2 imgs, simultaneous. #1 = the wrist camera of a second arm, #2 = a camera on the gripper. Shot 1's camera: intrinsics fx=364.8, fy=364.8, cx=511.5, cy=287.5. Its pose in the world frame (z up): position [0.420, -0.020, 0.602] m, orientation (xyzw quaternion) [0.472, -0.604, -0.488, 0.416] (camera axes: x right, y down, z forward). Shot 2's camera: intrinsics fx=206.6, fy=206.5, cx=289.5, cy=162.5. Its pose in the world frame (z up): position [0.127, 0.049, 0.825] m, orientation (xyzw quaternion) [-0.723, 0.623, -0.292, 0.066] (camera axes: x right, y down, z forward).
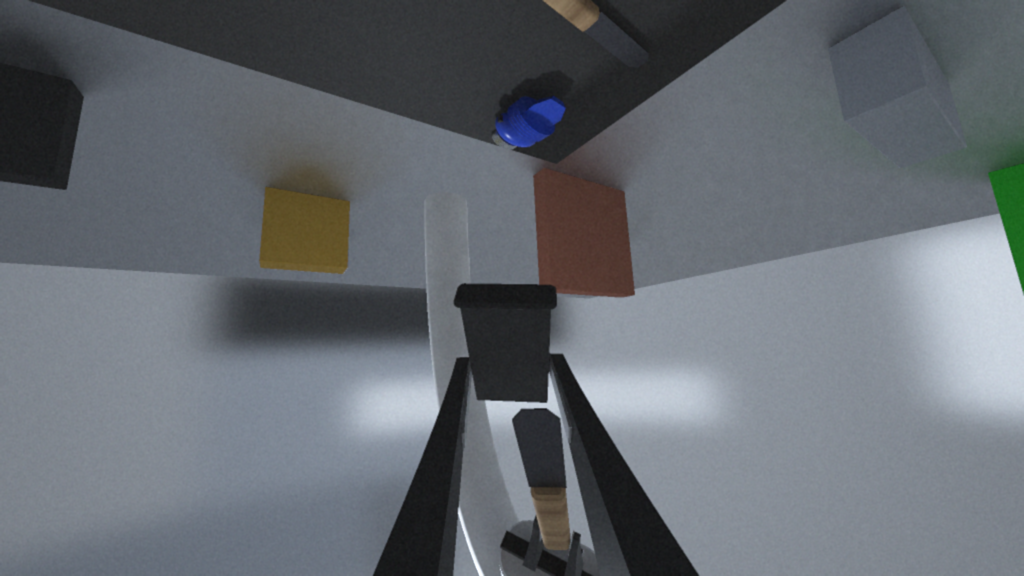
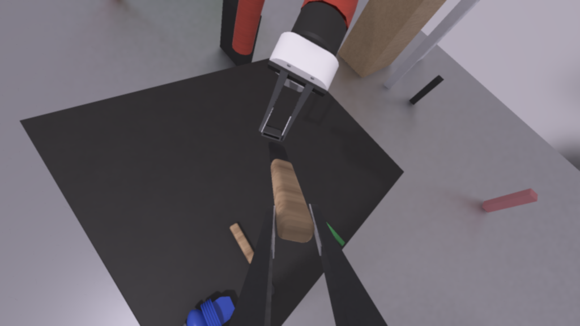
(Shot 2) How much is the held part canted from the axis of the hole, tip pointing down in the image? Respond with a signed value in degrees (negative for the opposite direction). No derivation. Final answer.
-2.6
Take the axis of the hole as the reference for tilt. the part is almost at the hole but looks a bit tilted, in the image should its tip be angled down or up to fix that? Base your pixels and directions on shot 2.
its tip should be angled down.
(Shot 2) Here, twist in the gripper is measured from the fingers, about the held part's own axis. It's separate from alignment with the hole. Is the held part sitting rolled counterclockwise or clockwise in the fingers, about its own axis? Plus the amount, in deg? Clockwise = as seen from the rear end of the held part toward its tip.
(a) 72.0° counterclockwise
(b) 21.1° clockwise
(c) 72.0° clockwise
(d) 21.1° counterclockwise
b
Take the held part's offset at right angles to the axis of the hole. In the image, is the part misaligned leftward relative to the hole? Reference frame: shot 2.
No
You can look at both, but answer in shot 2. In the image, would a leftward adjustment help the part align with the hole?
Yes
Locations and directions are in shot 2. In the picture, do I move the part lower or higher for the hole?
Move it higher in the picture.
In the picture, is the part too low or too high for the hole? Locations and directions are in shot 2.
It's too low in the picture.
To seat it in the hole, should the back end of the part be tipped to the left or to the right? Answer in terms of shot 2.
left
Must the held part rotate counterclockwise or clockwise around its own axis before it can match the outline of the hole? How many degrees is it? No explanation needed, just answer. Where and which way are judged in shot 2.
0.3° counterclockwise
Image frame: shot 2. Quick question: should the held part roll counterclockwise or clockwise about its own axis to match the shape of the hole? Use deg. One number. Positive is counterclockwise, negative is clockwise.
0.3
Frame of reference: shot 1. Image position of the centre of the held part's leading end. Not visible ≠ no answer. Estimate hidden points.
[534, 408]
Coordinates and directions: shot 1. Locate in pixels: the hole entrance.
[512, 394]
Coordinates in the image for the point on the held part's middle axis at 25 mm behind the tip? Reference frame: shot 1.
[539, 440]
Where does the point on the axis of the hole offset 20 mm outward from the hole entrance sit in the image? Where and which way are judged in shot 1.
[514, 423]
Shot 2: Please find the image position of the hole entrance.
[271, 136]
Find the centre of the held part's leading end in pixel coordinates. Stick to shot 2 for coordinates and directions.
[275, 143]
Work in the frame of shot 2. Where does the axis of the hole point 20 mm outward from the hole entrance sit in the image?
[270, 139]
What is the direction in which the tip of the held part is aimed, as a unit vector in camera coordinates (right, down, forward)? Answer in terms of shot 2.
[-0.13, -0.36, 0.92]
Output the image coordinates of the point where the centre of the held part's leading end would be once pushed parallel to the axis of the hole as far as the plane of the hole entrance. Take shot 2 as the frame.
[276, 140]
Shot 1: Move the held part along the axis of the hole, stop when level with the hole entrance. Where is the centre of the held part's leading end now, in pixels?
[533, 386]
